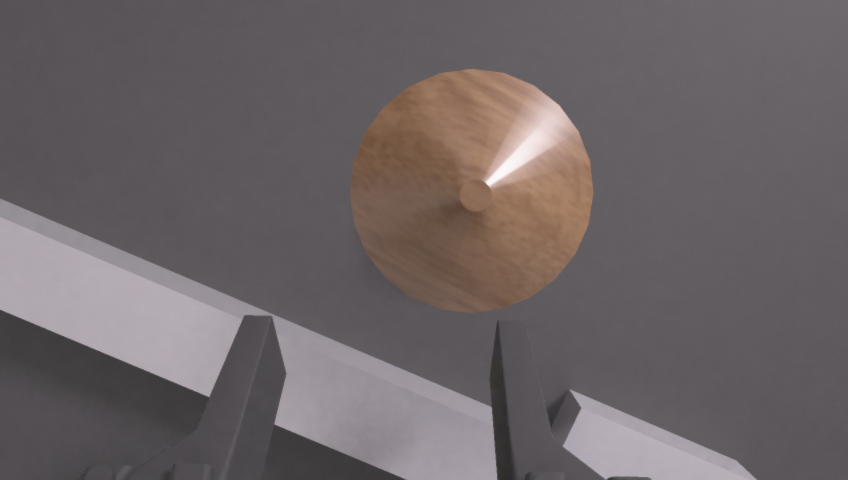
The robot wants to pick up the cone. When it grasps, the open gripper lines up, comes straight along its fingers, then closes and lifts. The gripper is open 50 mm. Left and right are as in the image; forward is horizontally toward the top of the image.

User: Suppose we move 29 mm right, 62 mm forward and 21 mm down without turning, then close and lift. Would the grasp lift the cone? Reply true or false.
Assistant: false

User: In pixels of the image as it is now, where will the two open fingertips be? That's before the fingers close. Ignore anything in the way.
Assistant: (406, 88) and (600, 91)

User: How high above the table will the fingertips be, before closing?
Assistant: 18 mm

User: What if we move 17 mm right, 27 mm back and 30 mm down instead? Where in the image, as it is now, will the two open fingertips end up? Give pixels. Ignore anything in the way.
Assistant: (366, 406) and (538, 410)

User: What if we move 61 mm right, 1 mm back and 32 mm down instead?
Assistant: (520, 317) and (694, 321)
